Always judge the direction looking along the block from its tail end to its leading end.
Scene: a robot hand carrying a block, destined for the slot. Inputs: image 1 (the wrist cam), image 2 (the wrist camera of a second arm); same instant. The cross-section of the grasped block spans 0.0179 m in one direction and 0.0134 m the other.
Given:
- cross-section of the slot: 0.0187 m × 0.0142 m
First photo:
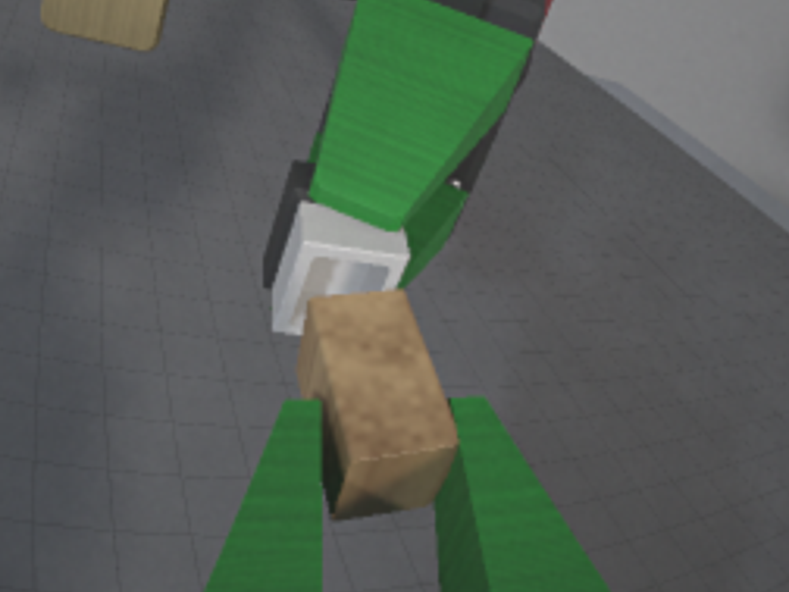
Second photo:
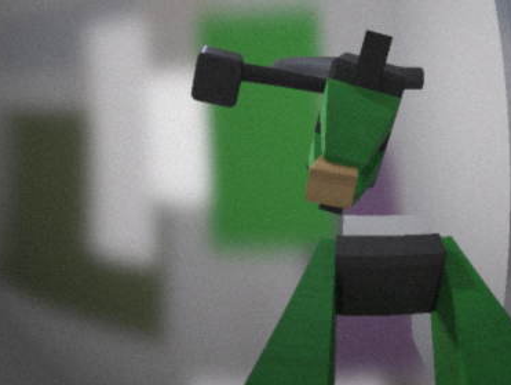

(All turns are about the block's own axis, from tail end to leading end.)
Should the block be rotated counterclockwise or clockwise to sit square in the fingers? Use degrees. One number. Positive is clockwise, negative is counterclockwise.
-6
